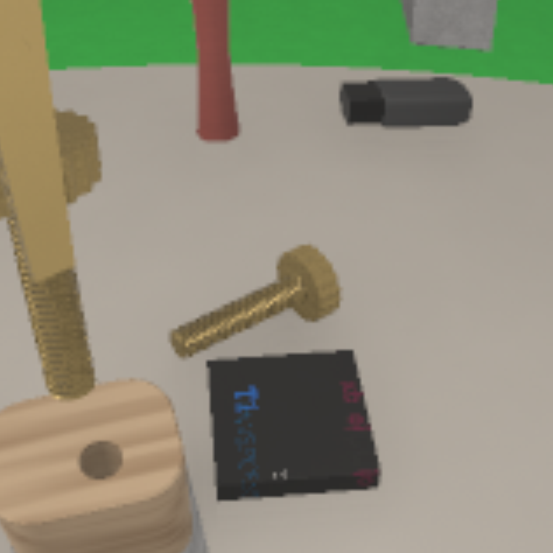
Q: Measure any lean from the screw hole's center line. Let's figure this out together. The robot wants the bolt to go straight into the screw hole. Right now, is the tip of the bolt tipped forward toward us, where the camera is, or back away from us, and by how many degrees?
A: Forward toward us, 11 degrees.
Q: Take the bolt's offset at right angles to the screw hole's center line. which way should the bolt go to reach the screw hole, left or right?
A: right
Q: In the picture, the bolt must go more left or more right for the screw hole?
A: More right
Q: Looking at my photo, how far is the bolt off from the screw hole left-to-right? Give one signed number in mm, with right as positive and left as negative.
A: -1.6 mm
